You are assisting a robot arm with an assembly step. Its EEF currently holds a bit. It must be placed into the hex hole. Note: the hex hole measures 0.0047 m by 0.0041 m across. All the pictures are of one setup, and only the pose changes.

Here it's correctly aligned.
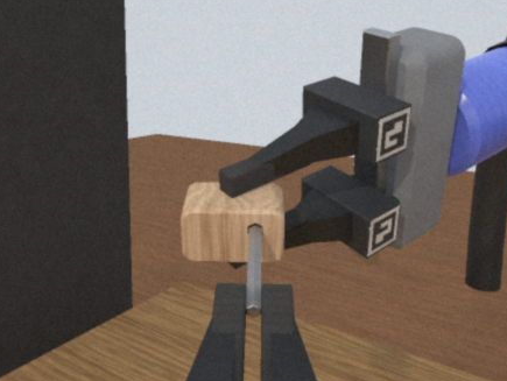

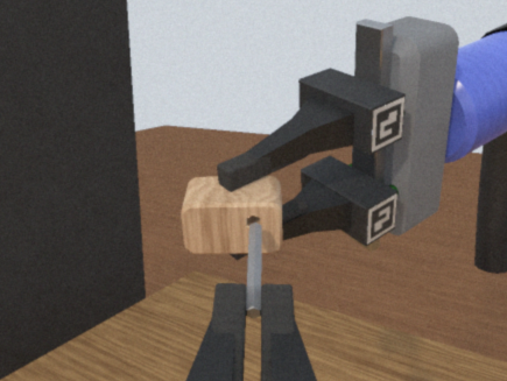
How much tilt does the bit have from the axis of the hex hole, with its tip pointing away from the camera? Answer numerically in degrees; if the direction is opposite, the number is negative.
-2
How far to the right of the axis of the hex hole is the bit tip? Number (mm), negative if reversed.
0.5
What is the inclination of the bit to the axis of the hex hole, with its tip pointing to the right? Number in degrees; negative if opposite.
0
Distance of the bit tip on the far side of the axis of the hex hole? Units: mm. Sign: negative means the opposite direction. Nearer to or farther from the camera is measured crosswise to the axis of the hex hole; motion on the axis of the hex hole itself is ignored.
-1.7

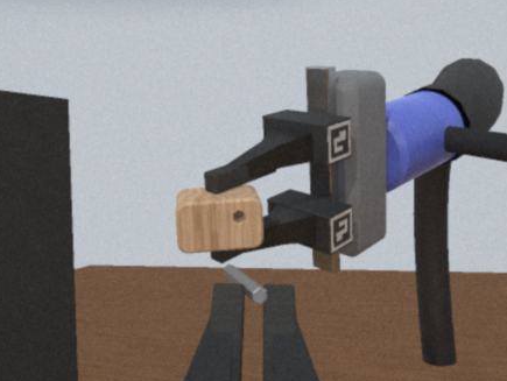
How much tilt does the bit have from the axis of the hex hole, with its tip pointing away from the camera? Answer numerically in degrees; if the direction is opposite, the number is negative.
13
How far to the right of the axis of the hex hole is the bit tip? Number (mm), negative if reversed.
-6.7
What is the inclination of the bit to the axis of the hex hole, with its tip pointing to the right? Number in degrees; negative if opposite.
-12
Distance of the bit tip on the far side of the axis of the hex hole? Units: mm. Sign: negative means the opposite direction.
3.9

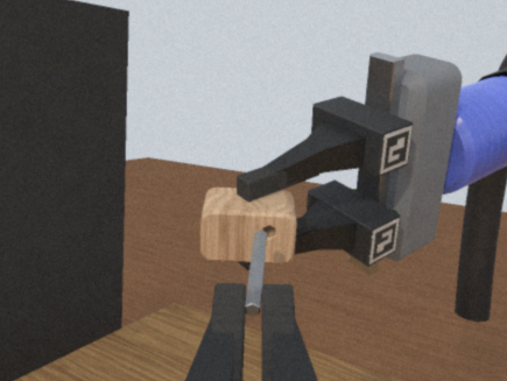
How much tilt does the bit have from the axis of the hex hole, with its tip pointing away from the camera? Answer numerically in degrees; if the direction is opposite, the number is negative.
0
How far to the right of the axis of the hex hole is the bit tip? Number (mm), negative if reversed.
-2.6
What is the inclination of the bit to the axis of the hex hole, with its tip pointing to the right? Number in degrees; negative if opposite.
3
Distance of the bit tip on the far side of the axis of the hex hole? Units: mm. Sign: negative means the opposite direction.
-6.1

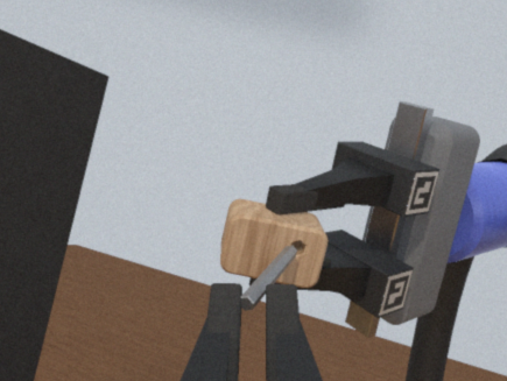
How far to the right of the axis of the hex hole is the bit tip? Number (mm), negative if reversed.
-2.2
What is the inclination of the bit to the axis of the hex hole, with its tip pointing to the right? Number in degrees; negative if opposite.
25
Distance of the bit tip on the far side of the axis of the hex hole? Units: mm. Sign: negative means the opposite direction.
-1.1

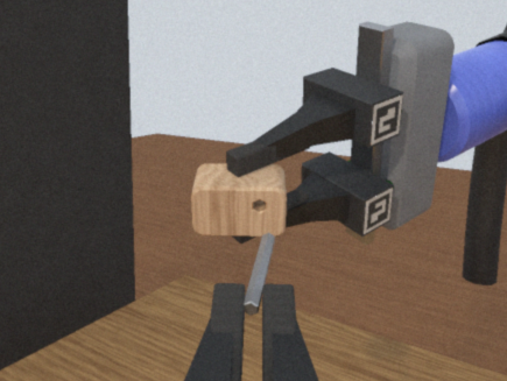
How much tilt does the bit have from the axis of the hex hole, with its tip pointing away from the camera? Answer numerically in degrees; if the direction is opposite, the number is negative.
6
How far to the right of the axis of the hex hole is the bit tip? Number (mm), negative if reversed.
2.7
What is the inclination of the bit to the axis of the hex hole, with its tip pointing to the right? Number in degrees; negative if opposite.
8
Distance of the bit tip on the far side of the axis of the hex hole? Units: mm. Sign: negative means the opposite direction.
1.1

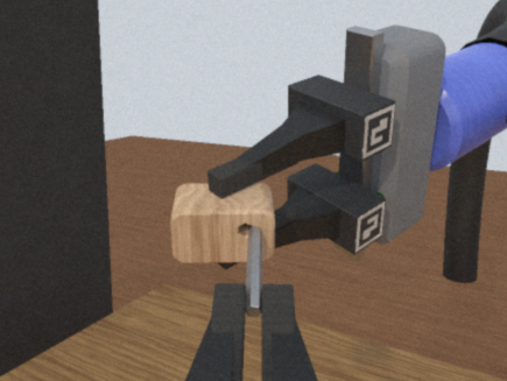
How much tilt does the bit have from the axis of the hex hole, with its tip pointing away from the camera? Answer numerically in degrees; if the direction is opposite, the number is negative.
0
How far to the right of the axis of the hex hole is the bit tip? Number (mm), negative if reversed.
2.7
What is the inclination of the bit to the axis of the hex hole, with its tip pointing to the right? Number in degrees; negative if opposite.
3
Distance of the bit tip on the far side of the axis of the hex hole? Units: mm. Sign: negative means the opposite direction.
0.1
